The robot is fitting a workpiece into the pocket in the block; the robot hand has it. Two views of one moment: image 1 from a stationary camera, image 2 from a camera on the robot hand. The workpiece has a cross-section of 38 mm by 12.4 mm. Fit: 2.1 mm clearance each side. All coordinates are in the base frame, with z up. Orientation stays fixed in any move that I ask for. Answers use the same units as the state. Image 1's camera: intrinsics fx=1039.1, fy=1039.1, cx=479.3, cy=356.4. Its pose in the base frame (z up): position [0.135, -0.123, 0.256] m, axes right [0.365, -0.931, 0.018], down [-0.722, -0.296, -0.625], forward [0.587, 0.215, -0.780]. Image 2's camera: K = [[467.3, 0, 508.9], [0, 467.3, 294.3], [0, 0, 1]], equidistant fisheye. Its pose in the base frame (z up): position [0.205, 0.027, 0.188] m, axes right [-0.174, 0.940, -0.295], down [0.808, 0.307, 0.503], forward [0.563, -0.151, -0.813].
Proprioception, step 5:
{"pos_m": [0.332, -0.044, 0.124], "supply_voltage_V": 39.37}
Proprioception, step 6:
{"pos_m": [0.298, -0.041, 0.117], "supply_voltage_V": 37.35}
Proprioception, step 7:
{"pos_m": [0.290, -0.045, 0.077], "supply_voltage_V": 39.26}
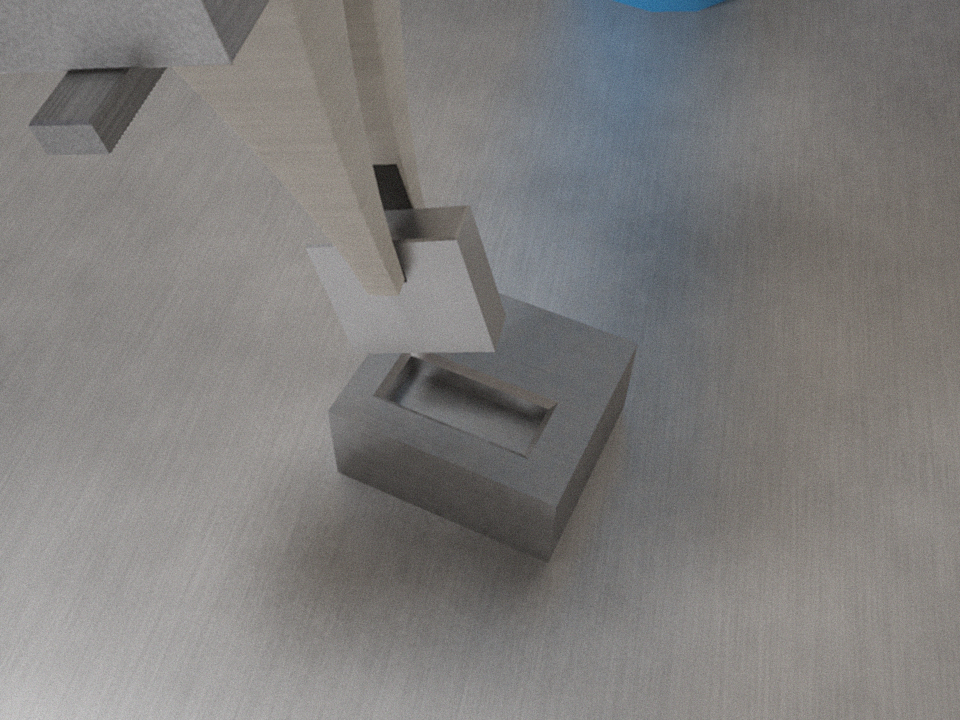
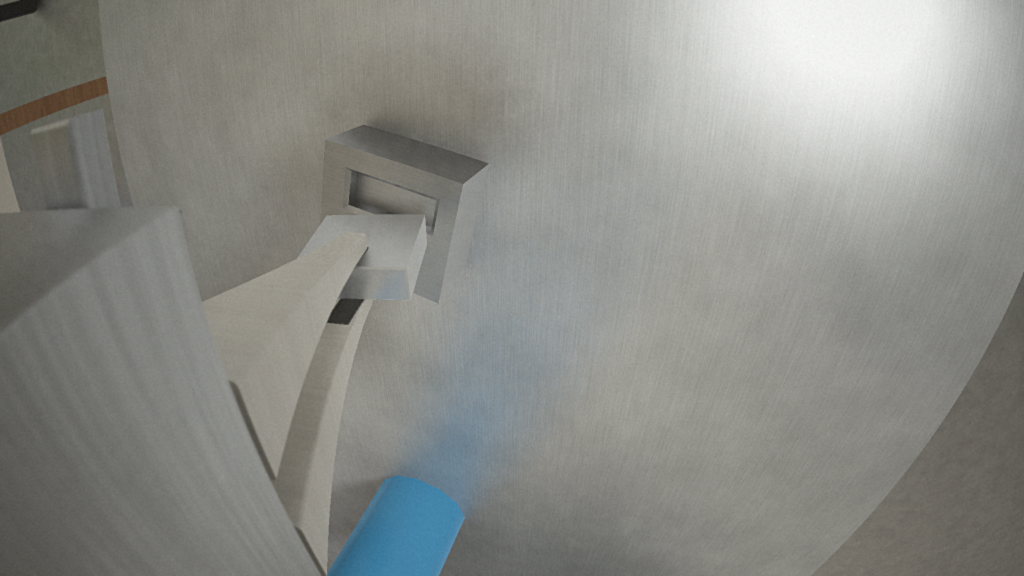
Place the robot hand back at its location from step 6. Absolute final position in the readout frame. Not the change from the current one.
[0.298, -0.041, 0.117]
